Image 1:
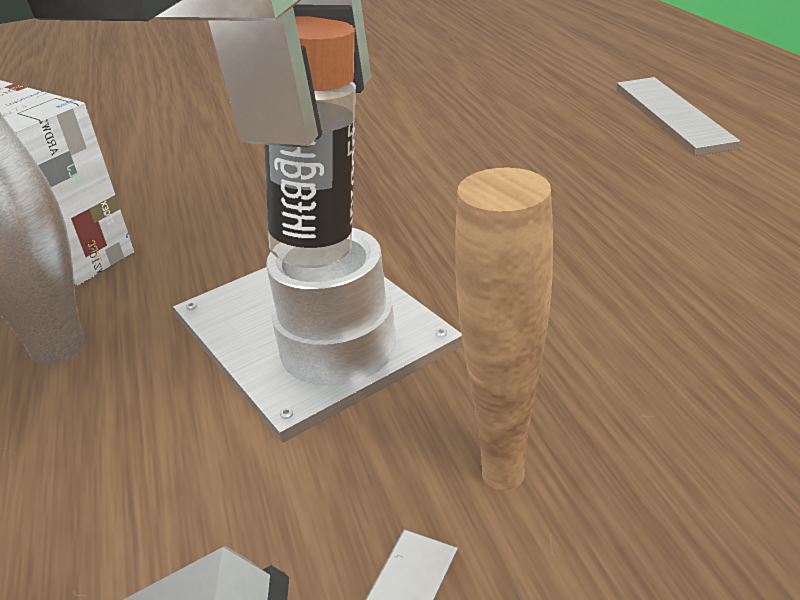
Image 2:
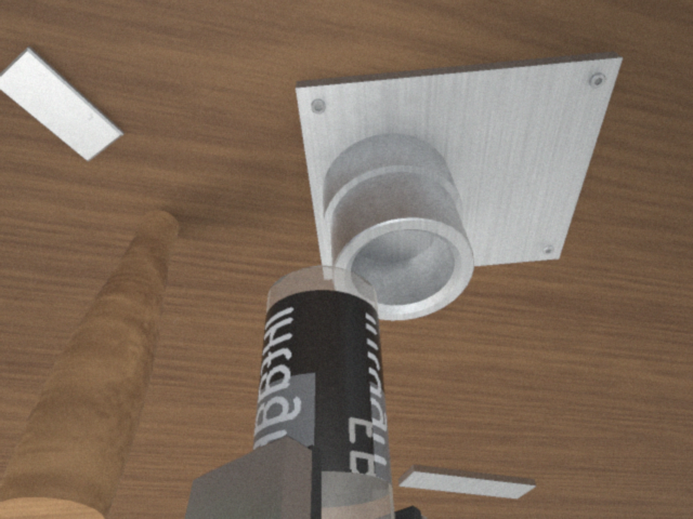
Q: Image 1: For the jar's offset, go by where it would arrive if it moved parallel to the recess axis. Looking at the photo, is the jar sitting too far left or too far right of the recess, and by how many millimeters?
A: Too far left, 3.6 mm
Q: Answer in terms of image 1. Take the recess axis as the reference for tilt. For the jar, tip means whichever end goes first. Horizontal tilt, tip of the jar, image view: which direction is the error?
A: Left
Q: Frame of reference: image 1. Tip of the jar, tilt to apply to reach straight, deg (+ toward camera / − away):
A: -2°
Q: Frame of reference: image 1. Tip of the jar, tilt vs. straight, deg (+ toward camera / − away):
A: 2°
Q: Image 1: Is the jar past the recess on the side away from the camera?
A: No
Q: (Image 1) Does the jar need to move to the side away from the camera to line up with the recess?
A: Yes
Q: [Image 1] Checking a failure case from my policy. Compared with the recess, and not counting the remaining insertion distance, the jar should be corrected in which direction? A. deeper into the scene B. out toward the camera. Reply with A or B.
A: A
